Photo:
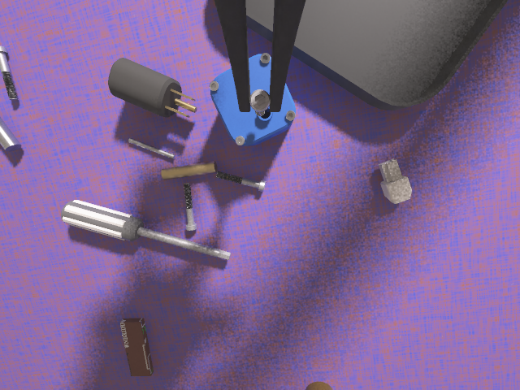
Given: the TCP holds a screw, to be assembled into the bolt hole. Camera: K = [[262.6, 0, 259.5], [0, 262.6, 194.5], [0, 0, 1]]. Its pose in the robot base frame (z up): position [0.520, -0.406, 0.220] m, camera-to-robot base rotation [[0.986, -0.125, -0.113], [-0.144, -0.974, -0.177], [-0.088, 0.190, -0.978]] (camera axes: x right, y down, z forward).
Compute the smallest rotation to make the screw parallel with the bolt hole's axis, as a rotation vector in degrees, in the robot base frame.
[-1, -5, 0]
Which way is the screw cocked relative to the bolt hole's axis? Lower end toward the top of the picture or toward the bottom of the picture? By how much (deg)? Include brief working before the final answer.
Lower end at (260, 111)
30 mm back along its center line: (260, 103)
If it were straight, that would be at (254, 103)
The difference has a component of 0.1 px toward the bottom of the picture
At about 2.15 px/mm, that's 0.1 / 2.15 = 0.0 mm
Its upper end leans asin(0.0 / 30) = 0° that way
Final answer: 0°
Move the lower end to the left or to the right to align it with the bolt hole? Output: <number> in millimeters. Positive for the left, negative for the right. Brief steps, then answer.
Lower end at (260, 111), bolt hole at (265, 112)
Gap along the axis ≈ 7.7 mm
Pushed straight in, it lands at (261, 112)
Its miss has a component of 3.9 px to the left
Scale that way ≈ 1.59 px/mm
Offset = 3.9 / 1.59 = 2.5 mm
Final answer: -2.5
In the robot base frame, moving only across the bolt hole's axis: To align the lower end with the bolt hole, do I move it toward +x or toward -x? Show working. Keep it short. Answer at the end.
Move to the right ≈ 2.5 mm, along [0.99, -0.14, 0.00]
Move toward the bottom of the picture ≈ 0.2 mm, along [-0.14, -0.99, 0.00]
x: 2.5 × 0.99 + 0.2 × -0.14 = 2.4 mm
Final answer: +x
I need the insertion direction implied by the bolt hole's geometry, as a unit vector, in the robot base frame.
[0.00, 0.00, -1.00]
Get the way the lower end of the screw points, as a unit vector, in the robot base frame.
[-0.09, 0.01, -1.00]
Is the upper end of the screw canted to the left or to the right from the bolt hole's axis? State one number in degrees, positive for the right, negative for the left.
5
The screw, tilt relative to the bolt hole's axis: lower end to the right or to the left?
Left
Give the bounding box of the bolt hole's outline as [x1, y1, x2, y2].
[259, 107, 270, 118]
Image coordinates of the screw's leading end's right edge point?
(264, 111)
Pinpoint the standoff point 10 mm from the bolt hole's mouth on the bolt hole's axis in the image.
(263, 111)
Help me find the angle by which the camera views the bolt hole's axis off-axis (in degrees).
7
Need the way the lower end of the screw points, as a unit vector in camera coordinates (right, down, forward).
[0.00, -0.19, 0.98]
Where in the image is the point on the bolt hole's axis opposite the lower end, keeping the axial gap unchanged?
(264, 111)
